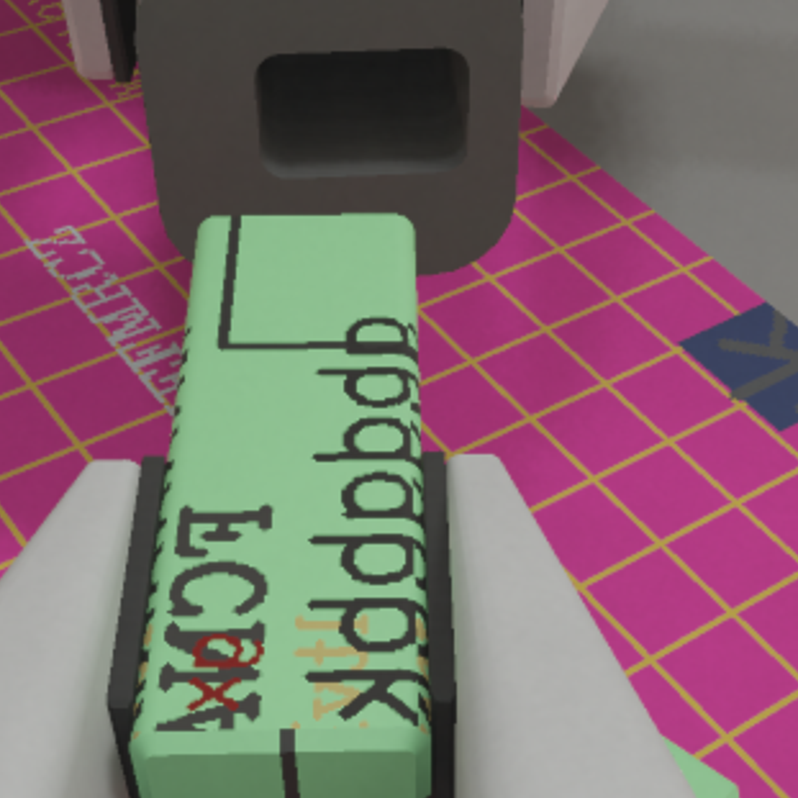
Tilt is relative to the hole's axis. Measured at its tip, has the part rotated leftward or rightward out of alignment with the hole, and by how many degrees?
Rightward, 3°
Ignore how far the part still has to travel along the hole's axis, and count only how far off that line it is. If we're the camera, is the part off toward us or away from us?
away from us
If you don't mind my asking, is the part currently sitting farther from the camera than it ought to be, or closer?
farther
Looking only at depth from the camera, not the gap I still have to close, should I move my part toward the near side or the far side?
Toward the near side.
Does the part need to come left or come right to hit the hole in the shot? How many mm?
Right, 5.1 mm
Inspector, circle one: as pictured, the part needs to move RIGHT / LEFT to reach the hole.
Right
